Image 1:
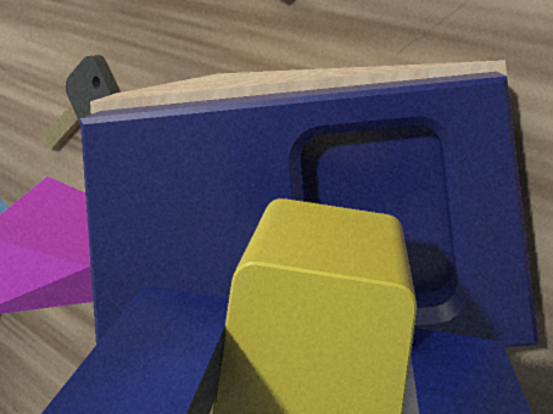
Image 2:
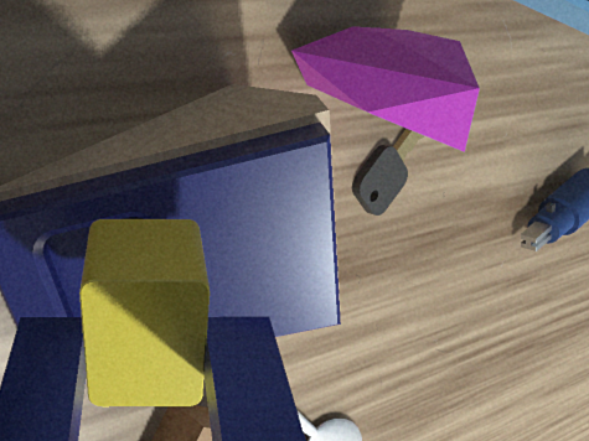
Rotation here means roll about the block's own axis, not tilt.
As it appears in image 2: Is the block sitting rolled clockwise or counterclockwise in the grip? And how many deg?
0°

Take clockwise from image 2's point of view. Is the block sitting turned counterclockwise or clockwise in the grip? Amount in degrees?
0°

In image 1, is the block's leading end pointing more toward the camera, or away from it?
Away
